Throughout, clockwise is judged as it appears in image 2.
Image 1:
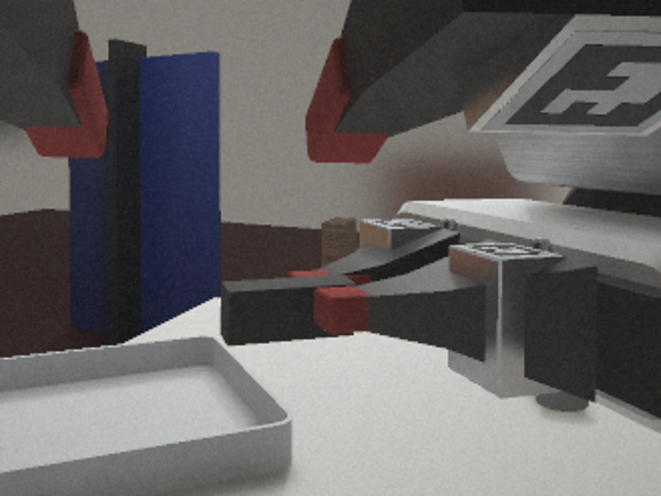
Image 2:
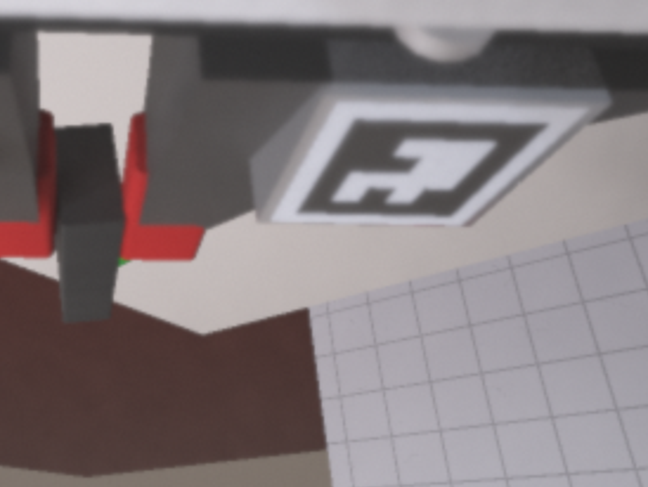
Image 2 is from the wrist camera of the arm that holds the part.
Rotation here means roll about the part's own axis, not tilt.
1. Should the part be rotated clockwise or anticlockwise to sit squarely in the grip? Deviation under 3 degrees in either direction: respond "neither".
clockwise
